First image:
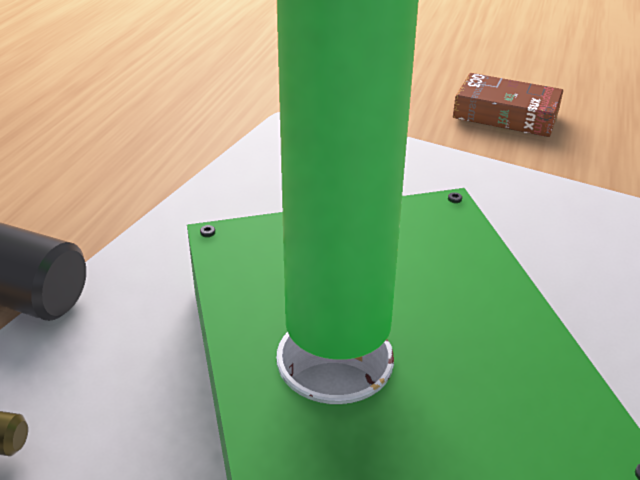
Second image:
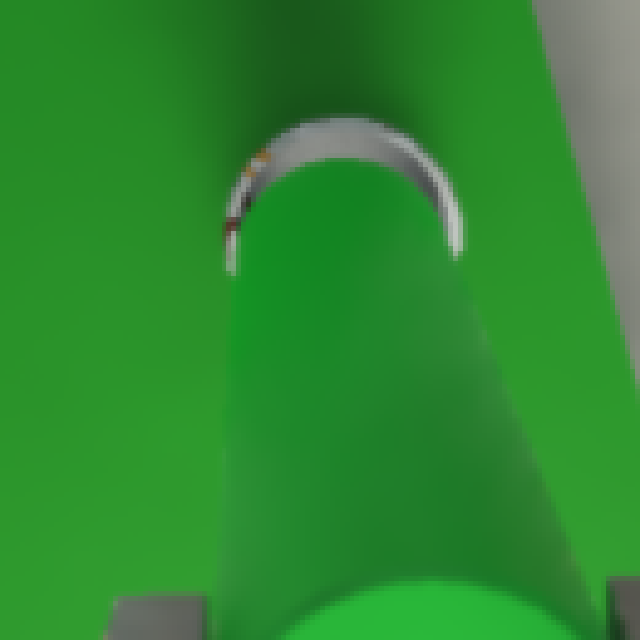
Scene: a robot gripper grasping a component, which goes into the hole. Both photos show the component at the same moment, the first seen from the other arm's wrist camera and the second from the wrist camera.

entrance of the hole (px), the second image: (343, 236)
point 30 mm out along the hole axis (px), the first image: (338, 253)
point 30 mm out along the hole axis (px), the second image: (353, 299)
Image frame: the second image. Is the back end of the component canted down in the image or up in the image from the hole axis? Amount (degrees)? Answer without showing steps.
down, 1 degree
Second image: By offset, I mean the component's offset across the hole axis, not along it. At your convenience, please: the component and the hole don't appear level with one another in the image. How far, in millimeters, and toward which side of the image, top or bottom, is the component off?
Toward the bottom, 1.1 mm
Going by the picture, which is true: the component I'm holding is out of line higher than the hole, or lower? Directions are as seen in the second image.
lower
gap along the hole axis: 9.4 mm
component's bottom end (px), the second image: (342, 263)
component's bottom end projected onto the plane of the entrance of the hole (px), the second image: (339, 245)
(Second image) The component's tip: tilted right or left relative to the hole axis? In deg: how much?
0 degrees
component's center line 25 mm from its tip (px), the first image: (340, 231)
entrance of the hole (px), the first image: (335, 354)
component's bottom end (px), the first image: (338, 321)
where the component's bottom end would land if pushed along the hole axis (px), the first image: (337, 350)
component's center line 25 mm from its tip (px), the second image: (352, 325)
